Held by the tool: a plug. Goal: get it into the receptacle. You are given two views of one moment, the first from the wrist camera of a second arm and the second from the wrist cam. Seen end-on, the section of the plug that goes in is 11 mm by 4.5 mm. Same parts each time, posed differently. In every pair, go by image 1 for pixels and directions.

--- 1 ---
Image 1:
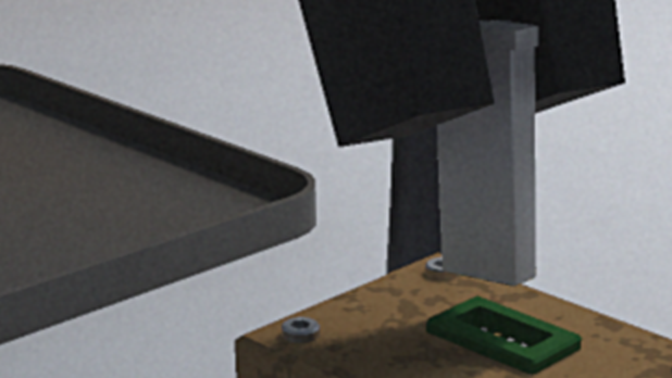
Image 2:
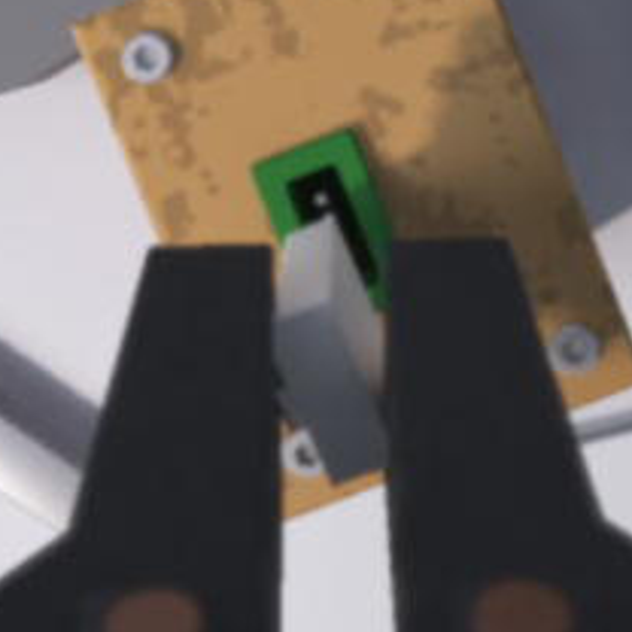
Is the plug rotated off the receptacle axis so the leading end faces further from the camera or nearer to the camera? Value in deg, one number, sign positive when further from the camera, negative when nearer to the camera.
-6
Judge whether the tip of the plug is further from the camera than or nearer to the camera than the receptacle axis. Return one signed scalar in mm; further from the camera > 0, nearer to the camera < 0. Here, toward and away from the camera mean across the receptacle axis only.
3.3
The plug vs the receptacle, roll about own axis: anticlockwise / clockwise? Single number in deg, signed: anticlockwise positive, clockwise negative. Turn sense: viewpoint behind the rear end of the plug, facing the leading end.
1
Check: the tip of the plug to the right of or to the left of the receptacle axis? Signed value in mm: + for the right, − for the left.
-2.1
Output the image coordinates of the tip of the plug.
[489, 275]
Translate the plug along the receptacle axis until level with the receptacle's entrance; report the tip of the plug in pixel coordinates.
[486, 313]
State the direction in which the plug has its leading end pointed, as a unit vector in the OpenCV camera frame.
[0.03, 0.91, 0.42]

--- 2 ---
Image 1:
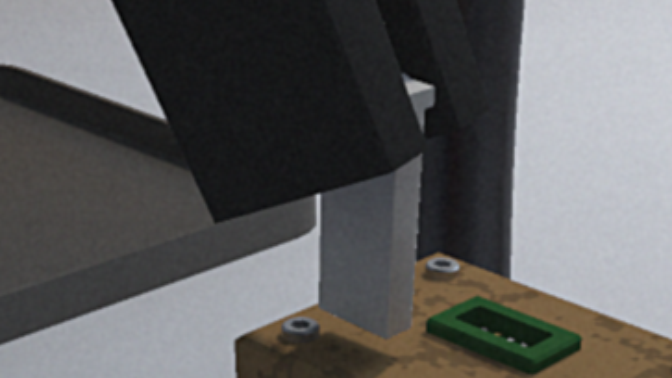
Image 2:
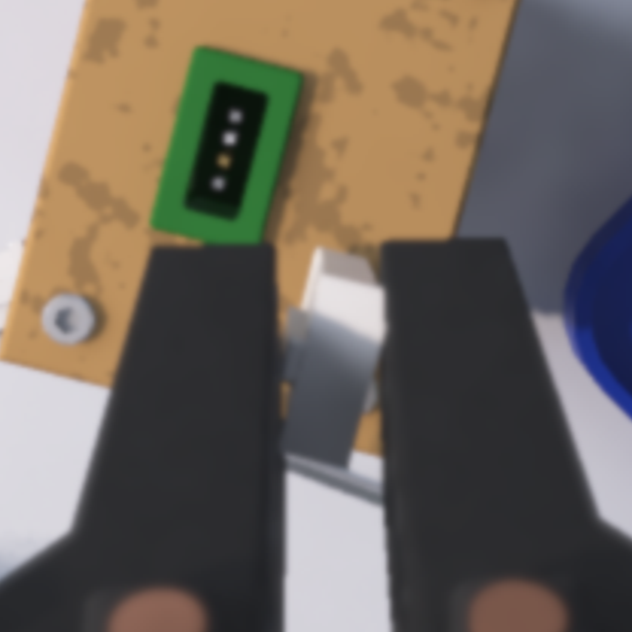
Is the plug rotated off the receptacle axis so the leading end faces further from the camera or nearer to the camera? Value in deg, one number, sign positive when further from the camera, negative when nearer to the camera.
1
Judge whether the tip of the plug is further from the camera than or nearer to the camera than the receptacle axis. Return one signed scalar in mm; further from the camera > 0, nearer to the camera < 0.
-1.8
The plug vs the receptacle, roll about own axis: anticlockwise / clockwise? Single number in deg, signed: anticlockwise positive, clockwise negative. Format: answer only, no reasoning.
0
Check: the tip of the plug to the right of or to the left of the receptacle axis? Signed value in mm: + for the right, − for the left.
-16.3
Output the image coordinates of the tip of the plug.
[364, 319]
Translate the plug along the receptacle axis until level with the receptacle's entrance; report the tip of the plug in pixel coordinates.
[364, 327]
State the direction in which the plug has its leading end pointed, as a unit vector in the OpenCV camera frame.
[-0.08, 0.84, 0.54]

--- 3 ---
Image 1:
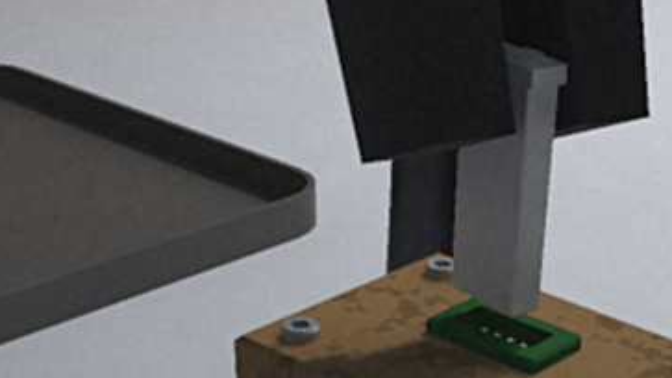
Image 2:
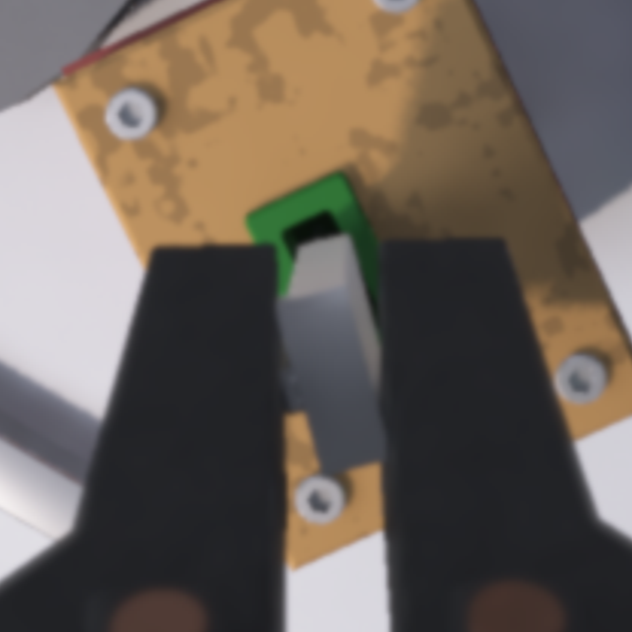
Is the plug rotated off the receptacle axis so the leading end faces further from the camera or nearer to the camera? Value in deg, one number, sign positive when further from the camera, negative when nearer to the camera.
-1
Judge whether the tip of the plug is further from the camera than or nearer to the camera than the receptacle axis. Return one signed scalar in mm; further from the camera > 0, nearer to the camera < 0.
1.0
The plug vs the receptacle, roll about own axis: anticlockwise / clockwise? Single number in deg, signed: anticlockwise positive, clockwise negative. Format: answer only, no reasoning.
-11
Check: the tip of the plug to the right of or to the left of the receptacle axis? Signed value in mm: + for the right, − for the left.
-1.3
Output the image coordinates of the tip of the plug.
[494, 298]
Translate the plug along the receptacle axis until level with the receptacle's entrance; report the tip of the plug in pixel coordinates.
[493, 321]
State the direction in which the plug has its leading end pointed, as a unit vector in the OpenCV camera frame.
[-0.05, 0.86, 0.51]
